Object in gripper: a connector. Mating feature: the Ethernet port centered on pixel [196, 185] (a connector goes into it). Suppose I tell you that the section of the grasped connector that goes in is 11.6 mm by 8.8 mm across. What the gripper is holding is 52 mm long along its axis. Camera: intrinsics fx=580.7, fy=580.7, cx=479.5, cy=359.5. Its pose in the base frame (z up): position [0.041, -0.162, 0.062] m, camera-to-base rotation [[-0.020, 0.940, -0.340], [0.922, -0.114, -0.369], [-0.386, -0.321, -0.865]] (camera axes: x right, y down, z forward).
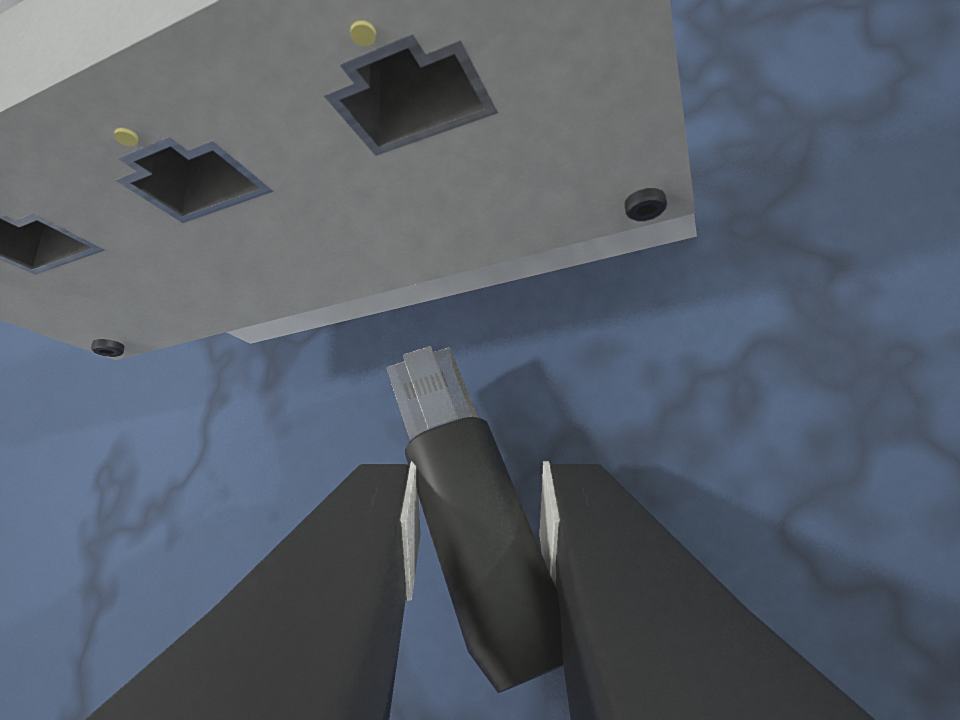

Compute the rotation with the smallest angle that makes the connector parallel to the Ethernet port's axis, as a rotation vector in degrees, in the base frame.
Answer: [0, 3, -20]

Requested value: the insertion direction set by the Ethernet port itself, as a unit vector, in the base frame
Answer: [-1.00, -0.07, 0.00]

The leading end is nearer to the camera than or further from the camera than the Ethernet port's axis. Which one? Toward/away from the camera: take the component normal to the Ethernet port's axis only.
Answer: Further

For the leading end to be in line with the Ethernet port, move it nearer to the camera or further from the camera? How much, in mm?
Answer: Nearer, 38.1 mm

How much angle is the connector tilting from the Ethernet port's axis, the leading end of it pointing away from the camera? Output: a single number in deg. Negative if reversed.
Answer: 15

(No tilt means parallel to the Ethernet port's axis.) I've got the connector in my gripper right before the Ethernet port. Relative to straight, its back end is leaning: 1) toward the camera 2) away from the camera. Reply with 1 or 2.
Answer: 1

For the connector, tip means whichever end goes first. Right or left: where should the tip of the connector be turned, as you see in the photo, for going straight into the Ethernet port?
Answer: right

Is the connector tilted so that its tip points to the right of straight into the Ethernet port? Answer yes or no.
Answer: no

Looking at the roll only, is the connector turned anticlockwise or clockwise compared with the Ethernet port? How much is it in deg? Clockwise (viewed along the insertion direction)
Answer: Clockwise, 23°

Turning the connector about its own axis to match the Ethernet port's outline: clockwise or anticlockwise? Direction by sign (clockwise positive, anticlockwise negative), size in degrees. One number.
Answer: -23

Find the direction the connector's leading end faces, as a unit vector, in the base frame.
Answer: [-0.91, -0.41, -0.05]

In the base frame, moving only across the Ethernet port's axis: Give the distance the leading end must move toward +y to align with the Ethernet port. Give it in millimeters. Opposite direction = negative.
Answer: -1.6
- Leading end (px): [420, 366]
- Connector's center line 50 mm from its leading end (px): [527, 660]
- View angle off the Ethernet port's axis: 55°
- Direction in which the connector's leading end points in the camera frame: [-0.34, -0.79, 0.50]
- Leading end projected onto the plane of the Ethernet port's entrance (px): [419, 339]
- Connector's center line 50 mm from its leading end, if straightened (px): [422, 682]
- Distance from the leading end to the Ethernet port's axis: 49.0 mm
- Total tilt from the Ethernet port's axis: 20°
